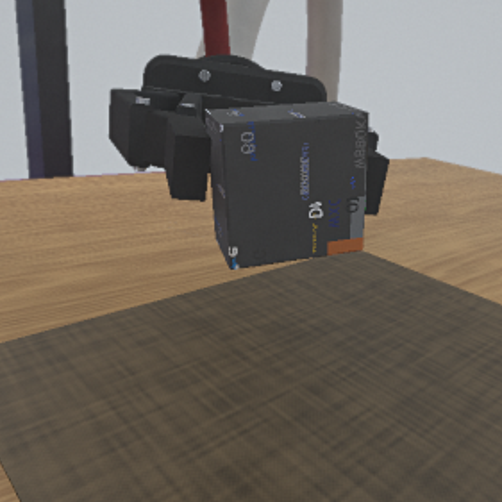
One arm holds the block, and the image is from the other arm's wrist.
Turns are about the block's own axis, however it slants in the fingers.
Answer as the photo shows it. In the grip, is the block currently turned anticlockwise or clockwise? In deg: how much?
anticlockwise, 10°
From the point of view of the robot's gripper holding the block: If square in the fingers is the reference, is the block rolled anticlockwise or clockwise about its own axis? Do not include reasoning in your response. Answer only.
clockwise
